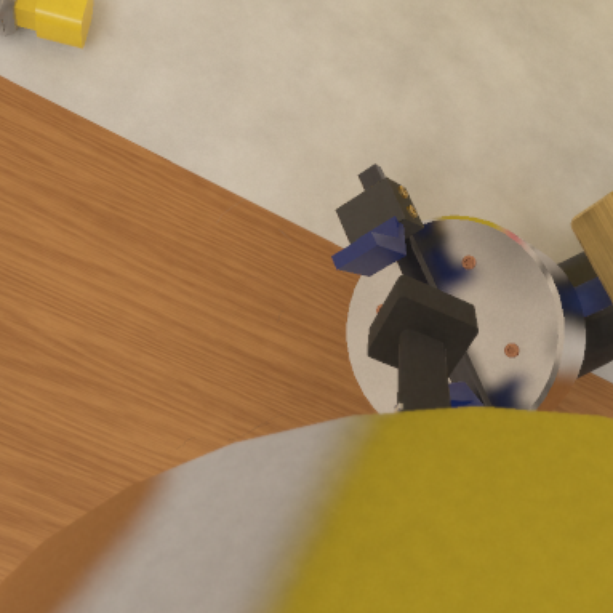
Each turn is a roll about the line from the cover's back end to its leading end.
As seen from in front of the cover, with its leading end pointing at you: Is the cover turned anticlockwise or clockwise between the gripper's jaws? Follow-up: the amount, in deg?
26 deg anticlockwise
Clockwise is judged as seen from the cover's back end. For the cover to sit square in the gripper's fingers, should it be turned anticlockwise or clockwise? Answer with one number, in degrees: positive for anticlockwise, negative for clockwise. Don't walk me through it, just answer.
26
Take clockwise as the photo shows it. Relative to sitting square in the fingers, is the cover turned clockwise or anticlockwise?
Clockwise
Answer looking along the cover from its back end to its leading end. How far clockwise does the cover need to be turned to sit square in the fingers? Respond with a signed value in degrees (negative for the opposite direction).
-26
